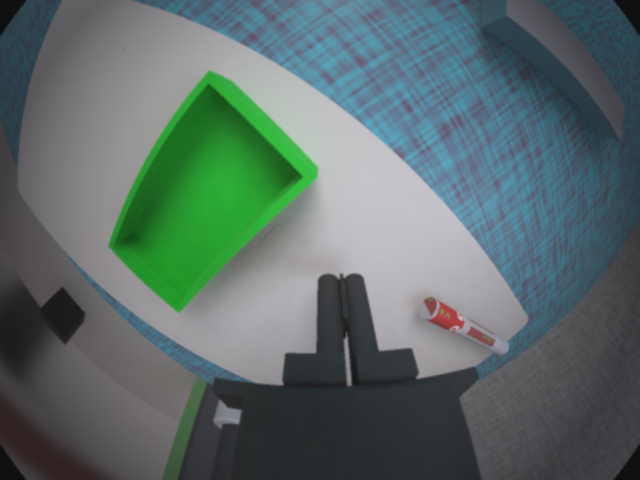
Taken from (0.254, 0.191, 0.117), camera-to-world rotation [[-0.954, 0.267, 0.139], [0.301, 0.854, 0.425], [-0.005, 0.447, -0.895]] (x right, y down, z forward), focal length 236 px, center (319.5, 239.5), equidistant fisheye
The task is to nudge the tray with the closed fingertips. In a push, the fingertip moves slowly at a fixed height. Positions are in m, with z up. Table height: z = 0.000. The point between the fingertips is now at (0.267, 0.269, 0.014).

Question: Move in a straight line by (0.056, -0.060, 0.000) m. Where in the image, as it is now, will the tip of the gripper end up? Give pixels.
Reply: (202, 216)

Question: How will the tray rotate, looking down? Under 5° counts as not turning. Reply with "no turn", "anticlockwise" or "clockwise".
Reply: no turn

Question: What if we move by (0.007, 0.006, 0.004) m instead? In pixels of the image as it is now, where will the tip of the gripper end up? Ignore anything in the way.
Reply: (332, 300)

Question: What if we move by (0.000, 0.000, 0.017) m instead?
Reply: (343, 305)
